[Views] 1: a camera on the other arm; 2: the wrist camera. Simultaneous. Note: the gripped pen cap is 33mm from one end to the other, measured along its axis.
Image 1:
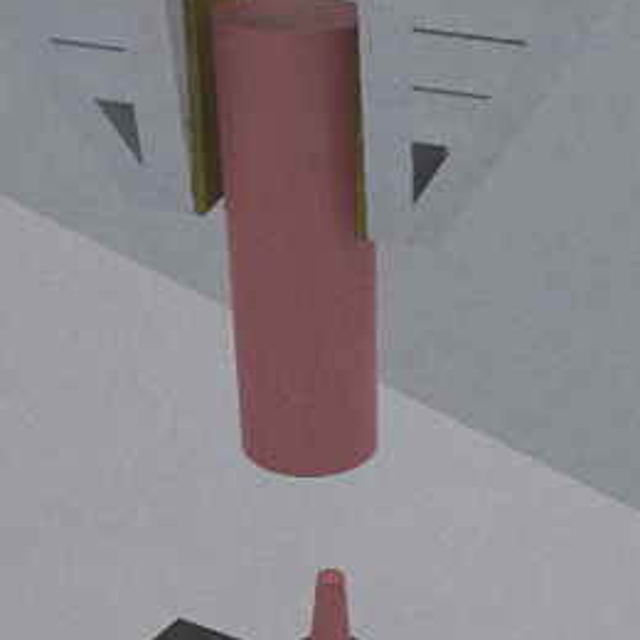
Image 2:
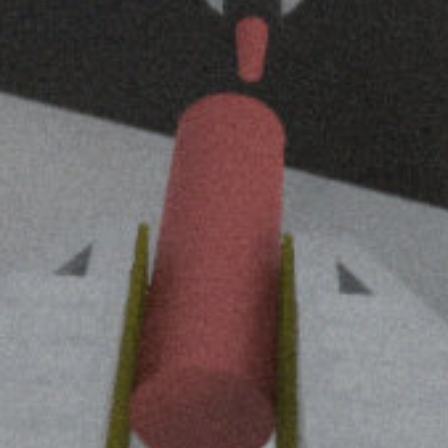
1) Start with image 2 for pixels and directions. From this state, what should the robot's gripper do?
Shift the gripped pen cap 2 mm right. Then push it straight on.
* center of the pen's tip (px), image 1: (330, 575)
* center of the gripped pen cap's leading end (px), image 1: (310, 446)
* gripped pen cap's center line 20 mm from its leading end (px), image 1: (300, 205)
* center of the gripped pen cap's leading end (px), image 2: (230, 136)
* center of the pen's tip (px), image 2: (250, 72)
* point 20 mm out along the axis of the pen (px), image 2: (247, 193)
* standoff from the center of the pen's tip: 12 mm
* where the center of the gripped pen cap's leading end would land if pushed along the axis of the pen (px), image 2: (233, 68)
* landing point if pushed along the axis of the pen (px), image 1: (310, 569)

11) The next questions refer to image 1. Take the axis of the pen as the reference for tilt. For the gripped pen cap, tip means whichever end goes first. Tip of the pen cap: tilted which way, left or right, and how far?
1.9° to the right
